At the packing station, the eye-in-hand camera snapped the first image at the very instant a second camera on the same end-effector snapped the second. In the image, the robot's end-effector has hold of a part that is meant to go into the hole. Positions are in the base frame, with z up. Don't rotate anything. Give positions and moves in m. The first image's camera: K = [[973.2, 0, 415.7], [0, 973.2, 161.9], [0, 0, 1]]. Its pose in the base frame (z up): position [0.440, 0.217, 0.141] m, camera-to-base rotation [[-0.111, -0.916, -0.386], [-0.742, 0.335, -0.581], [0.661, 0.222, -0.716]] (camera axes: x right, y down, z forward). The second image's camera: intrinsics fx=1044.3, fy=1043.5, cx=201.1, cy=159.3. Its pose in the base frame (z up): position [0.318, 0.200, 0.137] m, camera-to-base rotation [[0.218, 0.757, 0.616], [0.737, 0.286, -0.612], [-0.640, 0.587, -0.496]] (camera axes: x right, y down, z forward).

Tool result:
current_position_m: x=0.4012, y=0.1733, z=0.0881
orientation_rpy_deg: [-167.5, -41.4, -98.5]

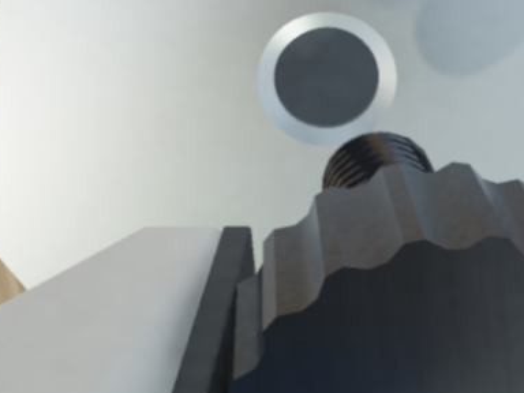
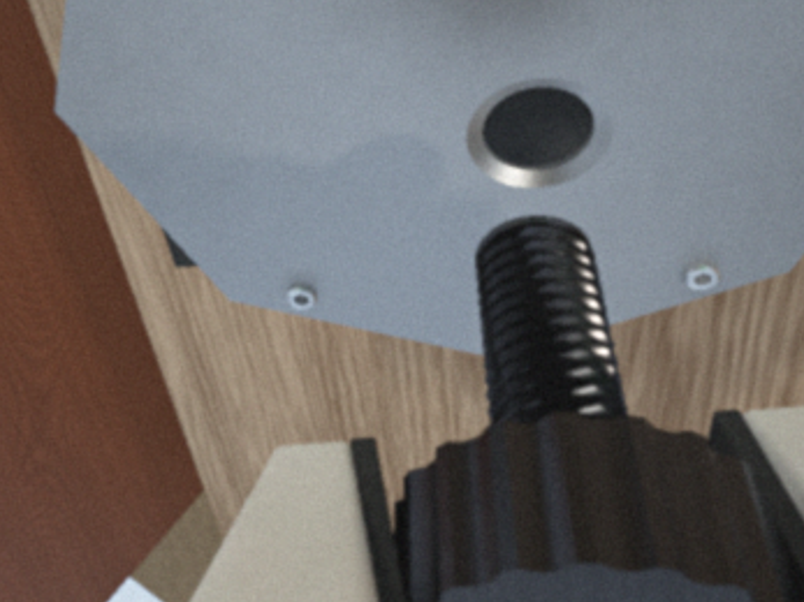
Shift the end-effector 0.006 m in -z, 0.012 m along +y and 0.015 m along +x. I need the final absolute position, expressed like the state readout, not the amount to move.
x=0.4162, y=0.1853, z=0.0821
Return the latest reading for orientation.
[-167.5, -41.4, -98.5]
